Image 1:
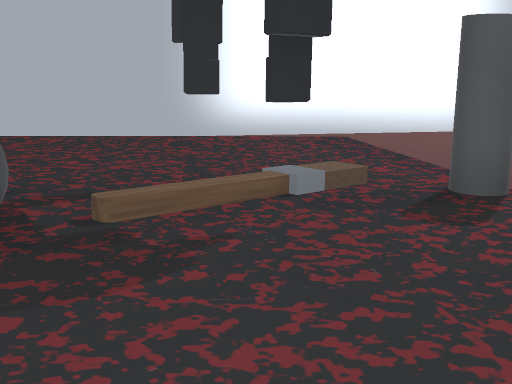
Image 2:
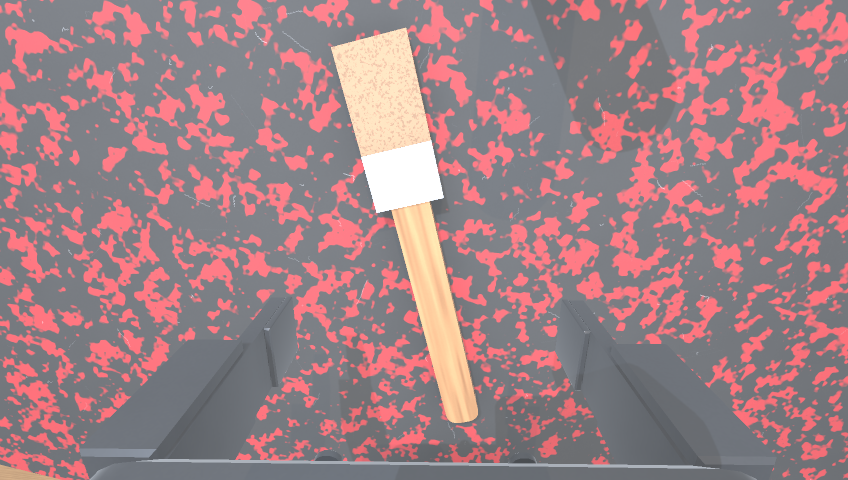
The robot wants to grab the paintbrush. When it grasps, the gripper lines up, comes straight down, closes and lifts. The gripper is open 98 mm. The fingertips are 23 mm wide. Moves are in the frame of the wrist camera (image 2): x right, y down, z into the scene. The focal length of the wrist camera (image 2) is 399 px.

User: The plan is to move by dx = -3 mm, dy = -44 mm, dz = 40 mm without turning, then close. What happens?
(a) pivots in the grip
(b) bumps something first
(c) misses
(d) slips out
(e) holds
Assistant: e

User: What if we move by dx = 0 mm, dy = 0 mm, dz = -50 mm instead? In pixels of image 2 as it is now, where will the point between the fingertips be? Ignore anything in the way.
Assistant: (427, 367)

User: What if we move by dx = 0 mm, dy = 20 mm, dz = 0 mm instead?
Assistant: (426, 379)
